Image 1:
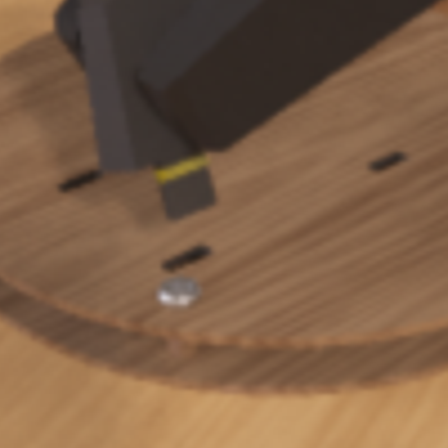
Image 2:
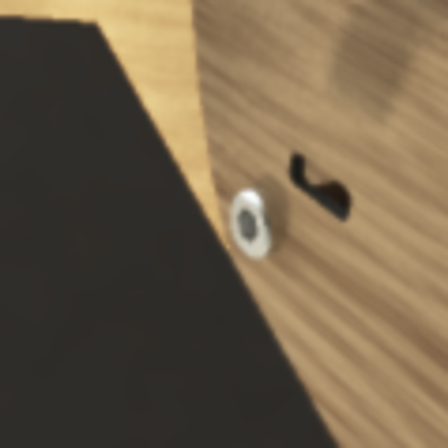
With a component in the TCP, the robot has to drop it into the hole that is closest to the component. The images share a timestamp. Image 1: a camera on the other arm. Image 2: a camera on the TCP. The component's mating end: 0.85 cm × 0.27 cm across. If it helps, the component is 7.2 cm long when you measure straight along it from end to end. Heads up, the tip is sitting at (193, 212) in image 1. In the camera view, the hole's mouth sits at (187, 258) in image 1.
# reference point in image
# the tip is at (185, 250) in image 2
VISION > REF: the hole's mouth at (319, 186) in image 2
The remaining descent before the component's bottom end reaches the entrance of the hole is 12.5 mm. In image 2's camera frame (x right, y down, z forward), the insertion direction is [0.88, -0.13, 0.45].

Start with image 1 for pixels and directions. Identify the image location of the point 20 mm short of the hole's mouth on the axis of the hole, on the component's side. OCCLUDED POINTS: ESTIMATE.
(182, 149)
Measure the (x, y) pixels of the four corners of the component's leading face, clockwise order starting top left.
(167, 220), (208, 202), (219, 203), (176, 221)
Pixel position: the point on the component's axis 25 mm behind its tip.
(150, 50)
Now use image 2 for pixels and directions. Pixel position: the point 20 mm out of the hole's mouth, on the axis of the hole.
(134, 225)
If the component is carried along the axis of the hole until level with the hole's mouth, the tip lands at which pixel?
(296, 225)
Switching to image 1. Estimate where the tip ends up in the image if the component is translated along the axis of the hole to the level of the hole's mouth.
(196, 279)
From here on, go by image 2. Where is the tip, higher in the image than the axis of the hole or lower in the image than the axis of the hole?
Lower
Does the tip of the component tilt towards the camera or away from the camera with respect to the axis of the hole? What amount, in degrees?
Away, 15 degrees
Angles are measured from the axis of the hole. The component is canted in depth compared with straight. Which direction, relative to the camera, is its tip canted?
Away from the camera
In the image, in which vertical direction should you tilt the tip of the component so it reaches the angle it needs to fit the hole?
Up
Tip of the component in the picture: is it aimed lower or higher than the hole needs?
lower
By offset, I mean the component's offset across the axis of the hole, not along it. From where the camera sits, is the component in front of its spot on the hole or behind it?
behind
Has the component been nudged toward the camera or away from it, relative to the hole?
Away from it
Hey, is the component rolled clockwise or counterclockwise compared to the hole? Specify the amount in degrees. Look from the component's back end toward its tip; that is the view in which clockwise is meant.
Counterclockwise, 1 degree
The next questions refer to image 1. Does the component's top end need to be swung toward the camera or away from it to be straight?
The top end needs to be swung toward the camera.
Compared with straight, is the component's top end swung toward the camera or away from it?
The top end is swung away from the camera.
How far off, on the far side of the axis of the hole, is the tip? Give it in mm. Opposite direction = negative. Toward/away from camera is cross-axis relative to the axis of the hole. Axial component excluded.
-5.8
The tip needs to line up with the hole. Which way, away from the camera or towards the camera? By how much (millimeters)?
Away, 5.8 mm
